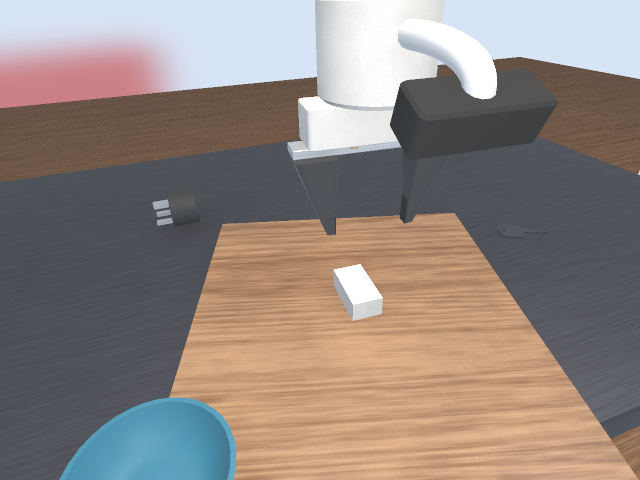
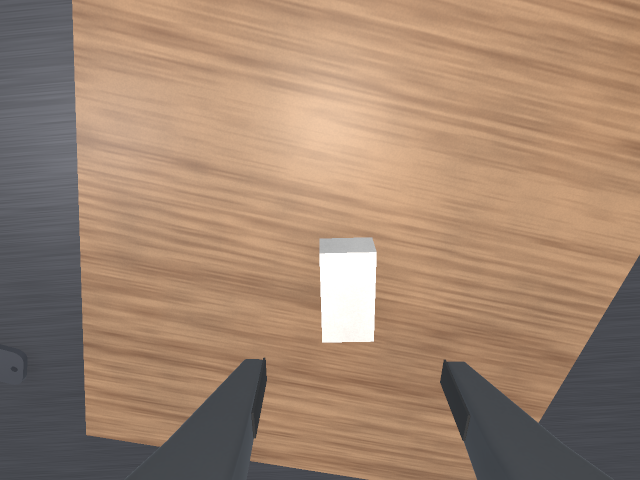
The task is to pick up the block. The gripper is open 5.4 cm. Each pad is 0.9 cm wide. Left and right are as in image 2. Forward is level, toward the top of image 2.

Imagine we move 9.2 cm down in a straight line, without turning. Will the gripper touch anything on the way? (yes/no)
yes
